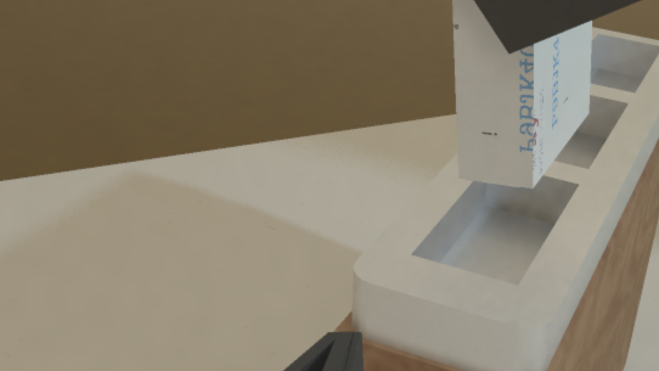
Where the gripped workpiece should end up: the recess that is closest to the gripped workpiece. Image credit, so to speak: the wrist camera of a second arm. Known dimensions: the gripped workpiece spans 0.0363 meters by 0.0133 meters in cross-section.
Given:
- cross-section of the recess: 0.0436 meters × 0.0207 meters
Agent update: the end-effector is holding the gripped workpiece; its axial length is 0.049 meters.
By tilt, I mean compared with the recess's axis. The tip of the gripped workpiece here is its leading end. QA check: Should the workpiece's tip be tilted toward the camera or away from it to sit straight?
The tip should be tilted 1.6° away from the camera.
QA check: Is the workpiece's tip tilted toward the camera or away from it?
The tip is tilted 1.6° toward the camera.
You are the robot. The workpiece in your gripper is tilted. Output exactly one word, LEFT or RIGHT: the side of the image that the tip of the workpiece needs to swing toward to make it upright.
LEFT
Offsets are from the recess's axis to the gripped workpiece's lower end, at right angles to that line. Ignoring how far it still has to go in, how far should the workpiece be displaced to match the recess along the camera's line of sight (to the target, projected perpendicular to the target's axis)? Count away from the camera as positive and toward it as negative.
+3.9 mm
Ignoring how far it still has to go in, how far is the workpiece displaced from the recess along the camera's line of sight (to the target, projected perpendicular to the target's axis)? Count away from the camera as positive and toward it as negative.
-3.9 mm
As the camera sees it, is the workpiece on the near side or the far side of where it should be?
the near side
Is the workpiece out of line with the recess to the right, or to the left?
right
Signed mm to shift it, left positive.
3.2 mm
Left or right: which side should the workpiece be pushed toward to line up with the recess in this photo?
left
